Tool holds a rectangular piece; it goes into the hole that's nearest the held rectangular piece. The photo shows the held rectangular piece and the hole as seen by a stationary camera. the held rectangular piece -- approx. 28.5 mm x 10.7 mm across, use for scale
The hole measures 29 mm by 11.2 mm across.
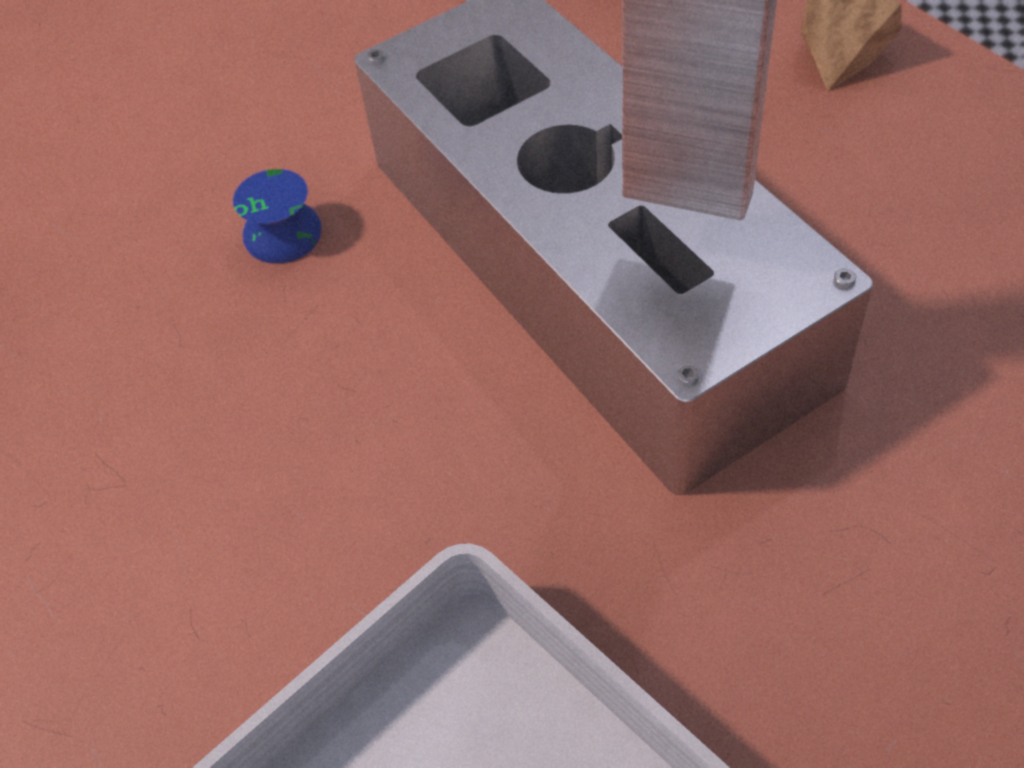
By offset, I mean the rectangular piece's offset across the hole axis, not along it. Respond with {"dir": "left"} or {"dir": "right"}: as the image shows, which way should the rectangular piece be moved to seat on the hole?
{"dir": "left"}

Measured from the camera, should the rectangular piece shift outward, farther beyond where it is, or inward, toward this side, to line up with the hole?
Outward

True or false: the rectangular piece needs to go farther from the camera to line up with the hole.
True

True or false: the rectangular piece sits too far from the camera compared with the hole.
False

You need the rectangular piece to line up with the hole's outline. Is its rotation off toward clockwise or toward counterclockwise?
It's off toward counterclockwise.
